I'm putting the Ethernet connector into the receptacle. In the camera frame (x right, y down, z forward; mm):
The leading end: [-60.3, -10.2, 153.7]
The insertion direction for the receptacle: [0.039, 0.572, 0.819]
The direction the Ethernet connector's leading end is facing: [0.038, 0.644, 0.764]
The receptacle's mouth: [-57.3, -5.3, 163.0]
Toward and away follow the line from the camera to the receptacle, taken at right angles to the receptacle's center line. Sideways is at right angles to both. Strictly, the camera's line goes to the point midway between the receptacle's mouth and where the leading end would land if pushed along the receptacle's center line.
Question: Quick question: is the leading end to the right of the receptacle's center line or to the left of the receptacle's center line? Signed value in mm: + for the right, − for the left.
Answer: -2.9
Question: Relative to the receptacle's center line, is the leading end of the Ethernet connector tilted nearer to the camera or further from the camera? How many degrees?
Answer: 4° nearer
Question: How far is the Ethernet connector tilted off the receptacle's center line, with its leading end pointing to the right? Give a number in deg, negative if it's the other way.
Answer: -3
